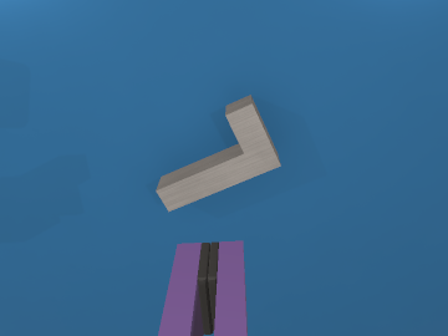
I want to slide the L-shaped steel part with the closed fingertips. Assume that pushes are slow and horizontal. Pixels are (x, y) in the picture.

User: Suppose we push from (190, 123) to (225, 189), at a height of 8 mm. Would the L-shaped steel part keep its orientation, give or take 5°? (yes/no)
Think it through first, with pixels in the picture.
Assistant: In the picture, it goes mostly down.
The center of mass is at (225, 159).
The push's line passes left of the center of mass.
Pushing down, left of the center of mass, turns it counterclockwise.
Answer: no
